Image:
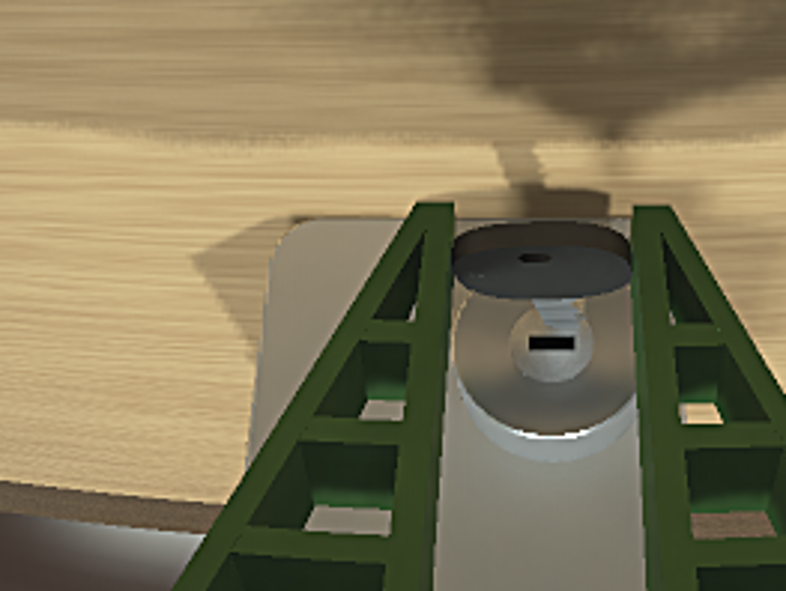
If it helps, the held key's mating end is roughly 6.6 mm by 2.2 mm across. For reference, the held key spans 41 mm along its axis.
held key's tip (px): [570, 323]
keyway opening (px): [551, 342]
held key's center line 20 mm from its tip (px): [552, 284]
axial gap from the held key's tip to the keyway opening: 0.4 mm
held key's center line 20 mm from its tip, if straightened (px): [568, 269]
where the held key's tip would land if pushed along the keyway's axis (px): [570, 324]
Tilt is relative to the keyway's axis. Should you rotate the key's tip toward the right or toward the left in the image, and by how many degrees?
Toward the left, 6°
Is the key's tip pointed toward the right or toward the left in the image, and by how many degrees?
Toward the right, 6°
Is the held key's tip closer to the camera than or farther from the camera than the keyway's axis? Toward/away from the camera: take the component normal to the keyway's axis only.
farther
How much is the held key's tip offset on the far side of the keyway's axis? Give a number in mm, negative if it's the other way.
2.9
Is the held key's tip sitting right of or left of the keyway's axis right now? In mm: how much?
3.0 mm right
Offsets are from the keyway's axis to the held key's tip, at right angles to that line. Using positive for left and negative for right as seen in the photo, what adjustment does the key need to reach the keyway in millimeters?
+3.0 mm
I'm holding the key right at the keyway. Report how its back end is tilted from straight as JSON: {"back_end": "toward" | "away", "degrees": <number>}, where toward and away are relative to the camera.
{"back_end": "toward", "degrees": 6}
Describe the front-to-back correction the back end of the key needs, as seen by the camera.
Leaning away from the camera
